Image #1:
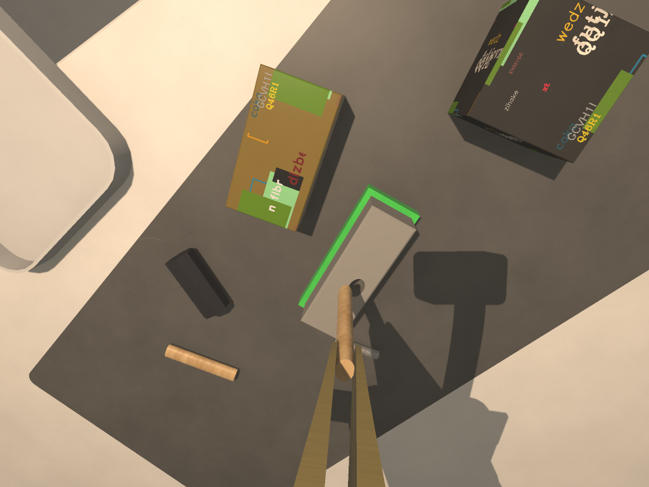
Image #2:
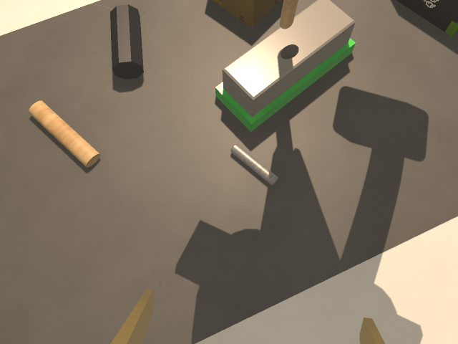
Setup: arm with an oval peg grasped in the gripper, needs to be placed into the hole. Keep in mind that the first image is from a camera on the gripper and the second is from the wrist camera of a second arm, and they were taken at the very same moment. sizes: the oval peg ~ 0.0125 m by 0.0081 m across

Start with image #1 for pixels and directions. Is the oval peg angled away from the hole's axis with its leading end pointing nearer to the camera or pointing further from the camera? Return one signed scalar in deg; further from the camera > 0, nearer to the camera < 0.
-1
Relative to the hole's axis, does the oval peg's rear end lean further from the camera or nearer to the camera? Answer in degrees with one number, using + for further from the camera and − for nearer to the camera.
1
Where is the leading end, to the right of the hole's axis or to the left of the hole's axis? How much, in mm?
6.5 mm left
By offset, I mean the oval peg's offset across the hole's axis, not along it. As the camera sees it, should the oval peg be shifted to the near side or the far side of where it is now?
the far side
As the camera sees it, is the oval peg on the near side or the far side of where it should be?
the near side
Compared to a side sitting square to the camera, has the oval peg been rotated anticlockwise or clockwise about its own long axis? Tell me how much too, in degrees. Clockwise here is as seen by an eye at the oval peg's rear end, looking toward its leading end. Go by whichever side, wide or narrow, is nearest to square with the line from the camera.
6° clockwise
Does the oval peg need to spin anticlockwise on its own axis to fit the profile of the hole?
No
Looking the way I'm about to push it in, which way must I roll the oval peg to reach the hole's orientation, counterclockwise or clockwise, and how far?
Clockwise, 23°.
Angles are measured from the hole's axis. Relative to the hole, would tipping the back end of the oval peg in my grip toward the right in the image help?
No
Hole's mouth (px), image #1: x=356, y=288
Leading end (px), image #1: x=345, y=294
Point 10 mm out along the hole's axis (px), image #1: x=356, y=296
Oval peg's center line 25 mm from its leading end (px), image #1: x=345, y=320
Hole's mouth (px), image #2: x=289, y=51
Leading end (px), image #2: x=286, y=21
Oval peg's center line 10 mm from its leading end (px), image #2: x=288, y=10
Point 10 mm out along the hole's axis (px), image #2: x=291, y=42
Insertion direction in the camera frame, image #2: [0.01, 0.37, 0.93]
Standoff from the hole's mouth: 19.7 mm
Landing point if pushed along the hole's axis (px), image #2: x=283, y=41
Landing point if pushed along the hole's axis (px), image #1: x=346, y=278
